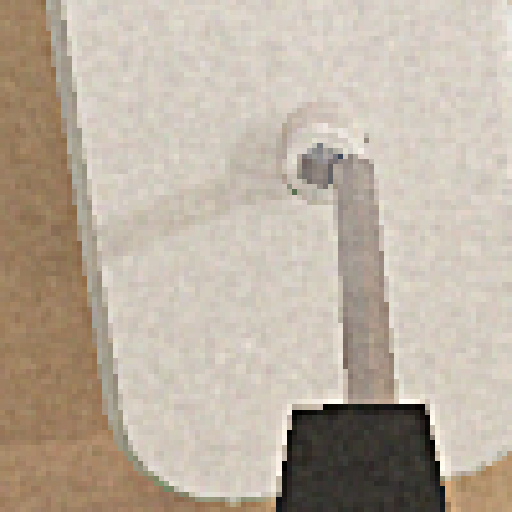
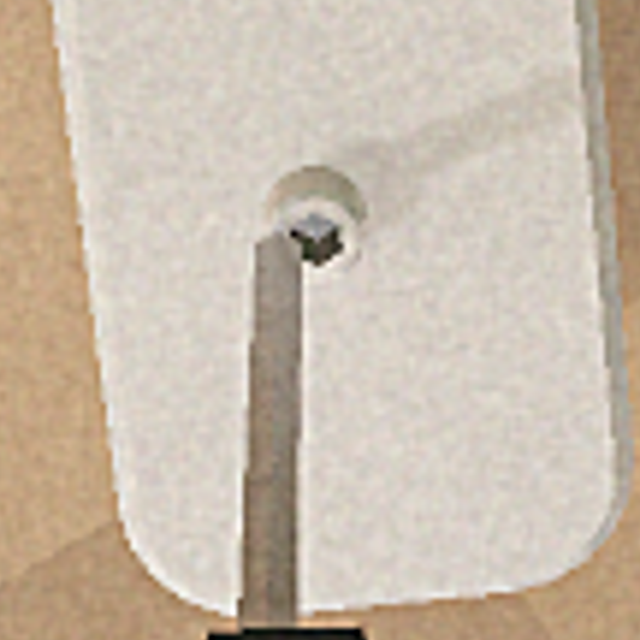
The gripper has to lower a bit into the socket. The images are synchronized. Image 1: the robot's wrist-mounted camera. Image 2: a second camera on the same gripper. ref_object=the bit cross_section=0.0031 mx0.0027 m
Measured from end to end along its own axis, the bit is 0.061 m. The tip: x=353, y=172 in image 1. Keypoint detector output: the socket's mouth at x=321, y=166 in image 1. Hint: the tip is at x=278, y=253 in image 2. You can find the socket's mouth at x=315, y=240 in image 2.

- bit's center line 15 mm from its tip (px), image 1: x=361, y=276
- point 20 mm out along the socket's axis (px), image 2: x=325, y=413
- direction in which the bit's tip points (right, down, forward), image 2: [0.01, -0.28, 0.96]

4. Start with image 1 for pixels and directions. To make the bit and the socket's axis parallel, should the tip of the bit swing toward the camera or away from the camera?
toward
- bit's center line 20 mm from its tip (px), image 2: x=273, y=453

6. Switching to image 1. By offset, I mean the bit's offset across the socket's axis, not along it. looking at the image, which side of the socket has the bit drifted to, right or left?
right

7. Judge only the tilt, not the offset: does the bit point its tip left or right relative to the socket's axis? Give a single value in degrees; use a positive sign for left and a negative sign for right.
1
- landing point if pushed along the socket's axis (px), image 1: x=353, y=163
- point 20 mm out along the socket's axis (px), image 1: x=320, y=328
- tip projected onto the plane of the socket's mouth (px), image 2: x=278, y=243

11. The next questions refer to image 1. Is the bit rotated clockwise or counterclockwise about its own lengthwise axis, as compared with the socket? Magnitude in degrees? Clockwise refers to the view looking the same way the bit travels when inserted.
Can't tell exactly from this view: probably between 24 degrees clockwise and 4 degrees counterclockwise. A closer look or another angle would help.

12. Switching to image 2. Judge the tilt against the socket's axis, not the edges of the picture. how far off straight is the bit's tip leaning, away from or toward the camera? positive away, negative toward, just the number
-4°
